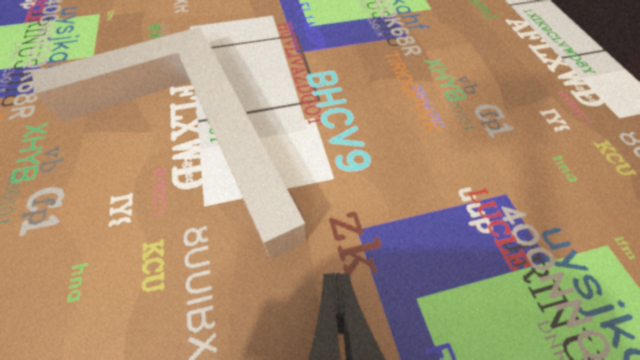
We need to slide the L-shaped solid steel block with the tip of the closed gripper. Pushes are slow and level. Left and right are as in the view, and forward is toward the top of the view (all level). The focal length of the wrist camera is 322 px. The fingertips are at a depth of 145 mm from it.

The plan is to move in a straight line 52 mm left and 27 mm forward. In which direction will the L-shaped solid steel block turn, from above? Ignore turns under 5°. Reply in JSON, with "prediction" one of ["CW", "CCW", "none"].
{"prediction": "CW"}

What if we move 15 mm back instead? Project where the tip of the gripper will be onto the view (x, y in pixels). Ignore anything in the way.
(336, 317)
